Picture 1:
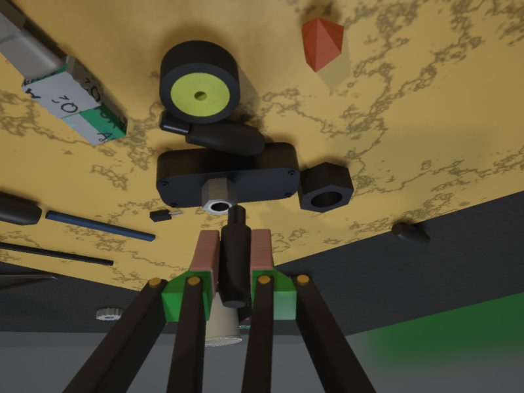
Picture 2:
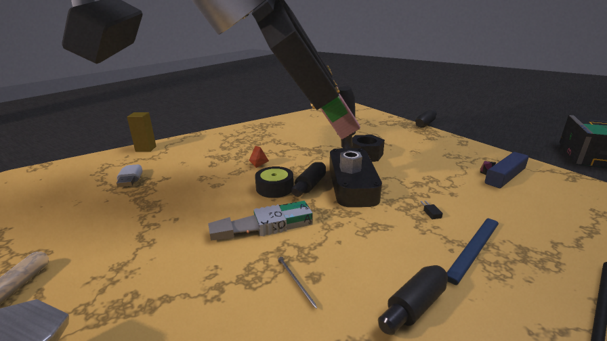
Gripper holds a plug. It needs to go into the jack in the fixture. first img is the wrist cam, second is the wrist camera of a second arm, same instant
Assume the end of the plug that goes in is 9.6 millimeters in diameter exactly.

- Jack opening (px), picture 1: (220, 207)
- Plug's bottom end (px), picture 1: (237, 208)
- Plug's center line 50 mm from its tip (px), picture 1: (234, 300)
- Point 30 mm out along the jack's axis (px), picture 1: (222, 259)
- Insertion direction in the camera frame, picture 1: [-0.11, -0.86, 0.50]
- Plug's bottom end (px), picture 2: (346, 147)
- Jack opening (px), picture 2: (351, 154)
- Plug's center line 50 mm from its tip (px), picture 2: (344, 90)
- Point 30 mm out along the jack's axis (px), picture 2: (353, 120)
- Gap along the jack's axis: 3.0 mm
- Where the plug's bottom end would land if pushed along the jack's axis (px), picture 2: (346, 150)
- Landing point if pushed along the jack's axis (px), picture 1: (236, 203)
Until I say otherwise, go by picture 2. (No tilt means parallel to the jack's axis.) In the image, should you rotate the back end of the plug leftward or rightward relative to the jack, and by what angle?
Rightward, 5°
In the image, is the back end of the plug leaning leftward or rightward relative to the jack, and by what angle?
Leftward, 5°
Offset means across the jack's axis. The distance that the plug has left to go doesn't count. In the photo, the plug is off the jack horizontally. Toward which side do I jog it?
The right side
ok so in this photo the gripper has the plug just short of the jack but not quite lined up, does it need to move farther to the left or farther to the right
farther to the right
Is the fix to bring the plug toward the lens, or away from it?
Toward the lens, 8.6 mm.
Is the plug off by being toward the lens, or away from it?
Away from the lens, 8.6 mm.
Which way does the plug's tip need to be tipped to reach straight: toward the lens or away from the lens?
Toward the lens, by 6°.
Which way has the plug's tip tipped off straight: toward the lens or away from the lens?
Away from the lens, by 6°.
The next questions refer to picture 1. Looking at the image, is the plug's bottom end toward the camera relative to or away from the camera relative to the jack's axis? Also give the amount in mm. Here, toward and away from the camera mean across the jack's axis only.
Toward, 2.7 mm
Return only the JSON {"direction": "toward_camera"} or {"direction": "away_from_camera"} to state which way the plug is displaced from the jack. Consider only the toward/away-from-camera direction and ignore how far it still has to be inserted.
{"direction": "toward_camera"}
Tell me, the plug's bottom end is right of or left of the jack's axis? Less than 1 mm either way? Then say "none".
Right
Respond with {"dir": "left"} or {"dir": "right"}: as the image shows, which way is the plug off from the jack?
{"dir": "right"}
